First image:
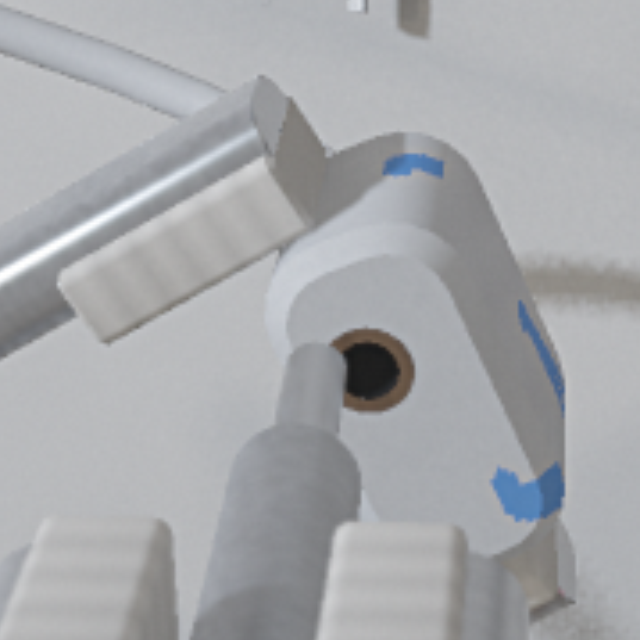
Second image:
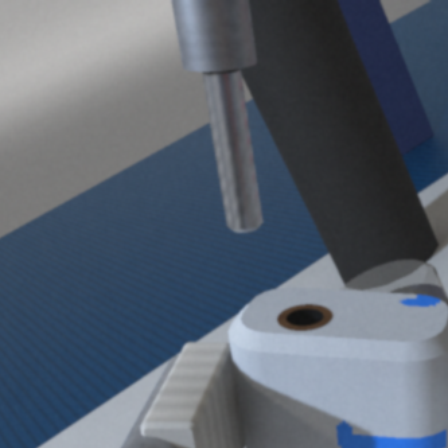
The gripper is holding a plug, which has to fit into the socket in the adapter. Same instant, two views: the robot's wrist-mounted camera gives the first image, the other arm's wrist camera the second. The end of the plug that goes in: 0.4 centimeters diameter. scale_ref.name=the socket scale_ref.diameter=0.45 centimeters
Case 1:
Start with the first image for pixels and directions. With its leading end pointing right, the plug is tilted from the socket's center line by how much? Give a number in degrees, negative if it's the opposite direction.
-1
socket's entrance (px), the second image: [305, 317]
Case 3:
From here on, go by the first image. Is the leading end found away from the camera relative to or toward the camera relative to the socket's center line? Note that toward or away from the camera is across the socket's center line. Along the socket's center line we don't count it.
toward
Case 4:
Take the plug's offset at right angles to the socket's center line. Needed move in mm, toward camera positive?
-4.9 mm
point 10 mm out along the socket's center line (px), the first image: [357, 435]
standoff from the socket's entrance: 11.1 mm
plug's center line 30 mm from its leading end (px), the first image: [279, 579]
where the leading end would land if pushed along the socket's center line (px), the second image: [256, 314]
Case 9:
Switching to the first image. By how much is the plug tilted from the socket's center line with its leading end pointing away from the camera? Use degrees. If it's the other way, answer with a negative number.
+4
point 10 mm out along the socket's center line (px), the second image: [297, 240]
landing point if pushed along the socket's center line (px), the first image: [331, 298]
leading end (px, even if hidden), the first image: [316, 367]
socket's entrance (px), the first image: [367, 371]
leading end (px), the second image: [245, 228]
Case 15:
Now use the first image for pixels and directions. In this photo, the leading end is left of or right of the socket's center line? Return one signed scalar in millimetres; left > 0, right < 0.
+3.4
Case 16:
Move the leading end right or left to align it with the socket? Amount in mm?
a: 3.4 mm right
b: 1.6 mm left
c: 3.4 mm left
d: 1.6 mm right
a
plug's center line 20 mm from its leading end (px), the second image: [217, 45]
